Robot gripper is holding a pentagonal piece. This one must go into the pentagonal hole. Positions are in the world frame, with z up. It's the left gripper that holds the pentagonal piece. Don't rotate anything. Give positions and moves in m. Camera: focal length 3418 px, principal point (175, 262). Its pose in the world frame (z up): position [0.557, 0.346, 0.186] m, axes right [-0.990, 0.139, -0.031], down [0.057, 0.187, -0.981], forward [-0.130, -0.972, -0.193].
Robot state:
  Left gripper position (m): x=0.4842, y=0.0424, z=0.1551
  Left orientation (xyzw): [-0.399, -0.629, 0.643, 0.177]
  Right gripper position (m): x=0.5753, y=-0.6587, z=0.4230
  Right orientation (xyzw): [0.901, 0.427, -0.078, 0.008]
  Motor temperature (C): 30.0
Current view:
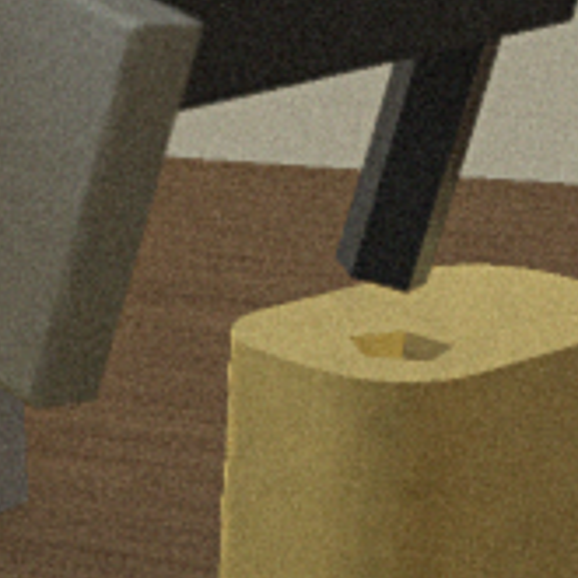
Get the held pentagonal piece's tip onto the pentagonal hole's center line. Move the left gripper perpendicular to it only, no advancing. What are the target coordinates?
x=0.4790, y=0.0300, z=0.1558
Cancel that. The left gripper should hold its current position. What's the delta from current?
x=0.0000, y=0.0000, z=0.0000
